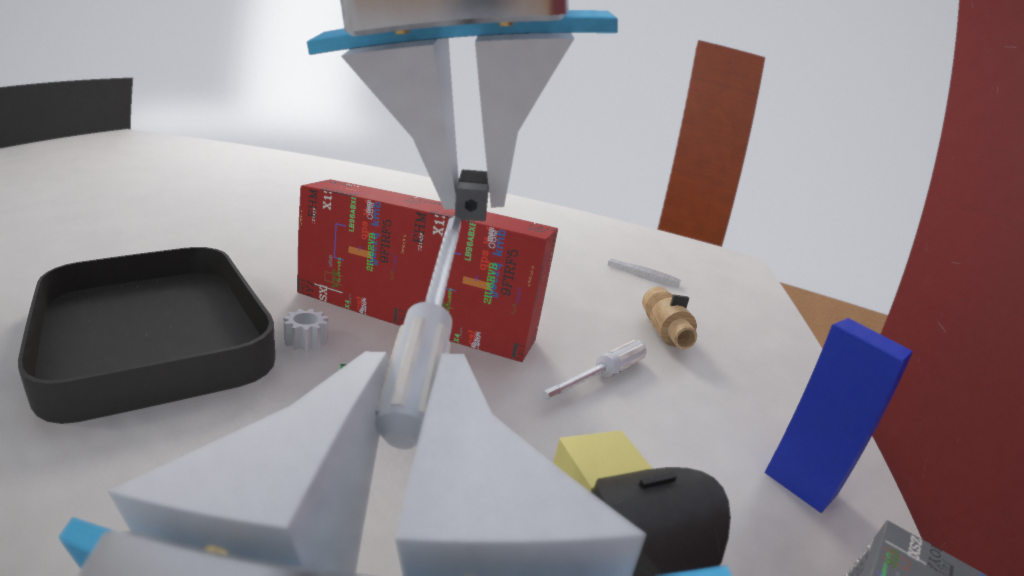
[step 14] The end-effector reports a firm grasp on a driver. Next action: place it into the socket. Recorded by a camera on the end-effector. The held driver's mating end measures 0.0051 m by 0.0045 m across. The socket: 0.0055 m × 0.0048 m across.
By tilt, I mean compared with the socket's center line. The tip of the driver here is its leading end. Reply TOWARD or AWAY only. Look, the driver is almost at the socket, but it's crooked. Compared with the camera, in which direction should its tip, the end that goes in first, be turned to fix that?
AWAY
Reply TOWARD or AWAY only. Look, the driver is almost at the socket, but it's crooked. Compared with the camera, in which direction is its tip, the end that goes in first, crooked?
TOWARD
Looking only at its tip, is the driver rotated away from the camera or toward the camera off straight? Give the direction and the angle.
Toward the camera, 6°
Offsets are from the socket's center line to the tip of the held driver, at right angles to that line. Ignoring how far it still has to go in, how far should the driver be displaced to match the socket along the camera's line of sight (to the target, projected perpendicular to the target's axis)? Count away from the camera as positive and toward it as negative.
-5.9 mm
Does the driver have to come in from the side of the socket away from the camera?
Yes
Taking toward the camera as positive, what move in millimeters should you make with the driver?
5.9 mm
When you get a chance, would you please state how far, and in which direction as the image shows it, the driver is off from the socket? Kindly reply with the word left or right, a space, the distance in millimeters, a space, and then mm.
left 4.6 mm
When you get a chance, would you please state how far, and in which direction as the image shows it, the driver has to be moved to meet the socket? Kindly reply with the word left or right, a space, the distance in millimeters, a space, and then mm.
right 4.6 mm
